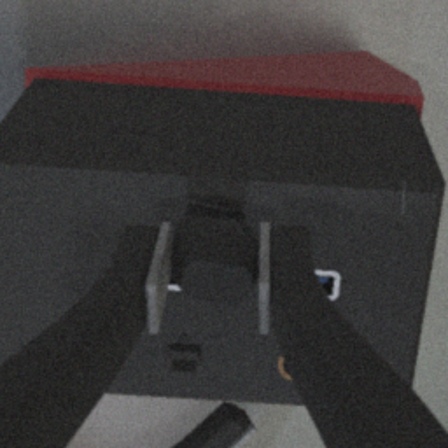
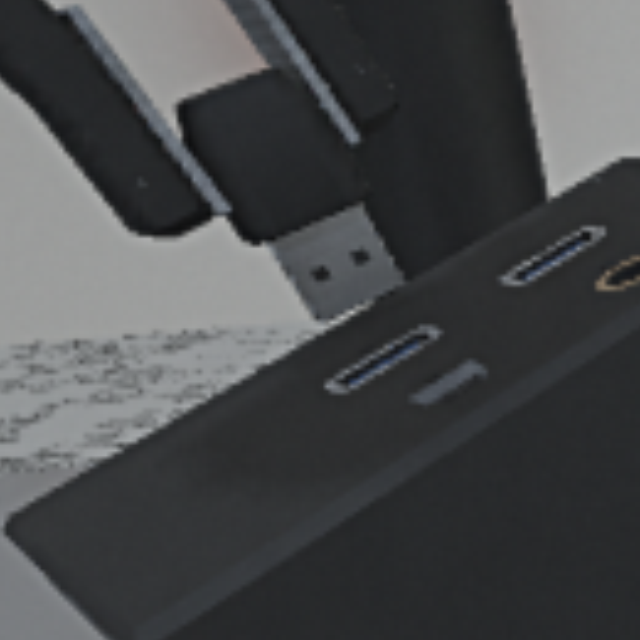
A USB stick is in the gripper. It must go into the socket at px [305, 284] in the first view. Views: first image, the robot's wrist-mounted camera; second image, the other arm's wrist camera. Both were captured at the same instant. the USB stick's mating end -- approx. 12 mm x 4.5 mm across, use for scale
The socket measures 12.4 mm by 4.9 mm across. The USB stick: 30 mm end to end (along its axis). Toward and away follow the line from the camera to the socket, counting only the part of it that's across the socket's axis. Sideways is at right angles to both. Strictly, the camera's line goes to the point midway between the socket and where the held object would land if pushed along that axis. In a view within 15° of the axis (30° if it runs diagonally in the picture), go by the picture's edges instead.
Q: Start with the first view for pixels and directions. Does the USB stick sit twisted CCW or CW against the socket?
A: It sits twisted 8° CW.
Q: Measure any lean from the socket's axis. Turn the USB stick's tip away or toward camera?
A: toward
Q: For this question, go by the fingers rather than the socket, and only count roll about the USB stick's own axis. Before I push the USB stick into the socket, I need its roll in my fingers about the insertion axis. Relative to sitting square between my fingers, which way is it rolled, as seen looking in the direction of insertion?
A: Clockwise
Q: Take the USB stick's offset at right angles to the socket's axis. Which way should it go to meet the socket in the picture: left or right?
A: Right
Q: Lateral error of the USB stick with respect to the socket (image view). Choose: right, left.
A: Left
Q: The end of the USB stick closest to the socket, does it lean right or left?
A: It leans left.
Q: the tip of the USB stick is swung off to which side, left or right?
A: left
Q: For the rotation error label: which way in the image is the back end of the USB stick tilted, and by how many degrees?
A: Right, 4°
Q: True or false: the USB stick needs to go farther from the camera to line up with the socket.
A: True
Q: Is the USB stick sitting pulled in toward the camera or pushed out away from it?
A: Pulled in toward the camera, 17 mm.
